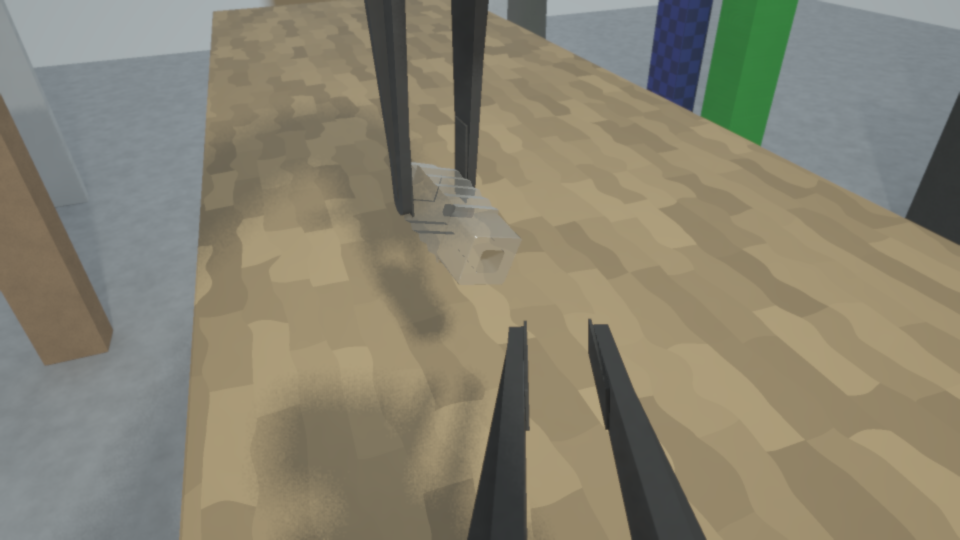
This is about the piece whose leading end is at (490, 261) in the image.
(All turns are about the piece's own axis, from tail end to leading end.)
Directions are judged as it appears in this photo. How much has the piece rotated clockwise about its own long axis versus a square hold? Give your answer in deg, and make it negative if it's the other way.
19.6
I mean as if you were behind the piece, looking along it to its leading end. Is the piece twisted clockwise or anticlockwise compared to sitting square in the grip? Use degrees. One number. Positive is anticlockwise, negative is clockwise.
19.6
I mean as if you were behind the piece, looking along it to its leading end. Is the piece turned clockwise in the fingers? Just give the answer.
no
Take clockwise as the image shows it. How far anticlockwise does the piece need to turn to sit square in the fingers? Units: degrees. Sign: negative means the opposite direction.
19.6
